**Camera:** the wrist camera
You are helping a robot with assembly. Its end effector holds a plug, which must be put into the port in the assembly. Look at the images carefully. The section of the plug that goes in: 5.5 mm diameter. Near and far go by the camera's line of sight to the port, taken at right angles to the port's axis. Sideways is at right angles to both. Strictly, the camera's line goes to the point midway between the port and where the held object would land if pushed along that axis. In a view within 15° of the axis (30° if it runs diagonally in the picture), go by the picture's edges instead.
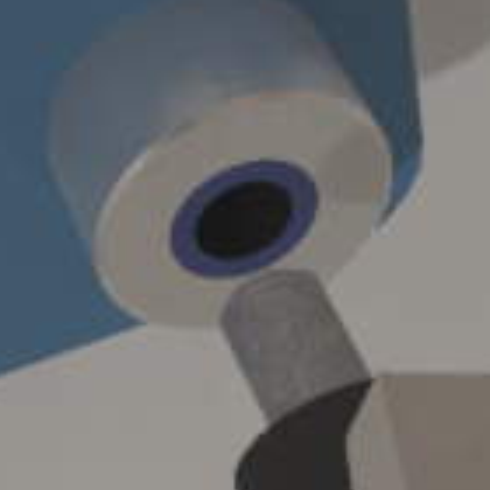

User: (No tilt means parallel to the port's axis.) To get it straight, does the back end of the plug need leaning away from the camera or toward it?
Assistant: Toward the camera
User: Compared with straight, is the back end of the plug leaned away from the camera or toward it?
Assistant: Away from the camera
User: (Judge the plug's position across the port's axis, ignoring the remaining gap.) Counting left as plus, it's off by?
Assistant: 0.8 mm
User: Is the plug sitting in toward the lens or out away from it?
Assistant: in
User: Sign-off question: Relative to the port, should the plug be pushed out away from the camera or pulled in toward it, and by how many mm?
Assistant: Out away from the camera, 5.1 mm
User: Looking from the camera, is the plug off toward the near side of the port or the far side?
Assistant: Near side
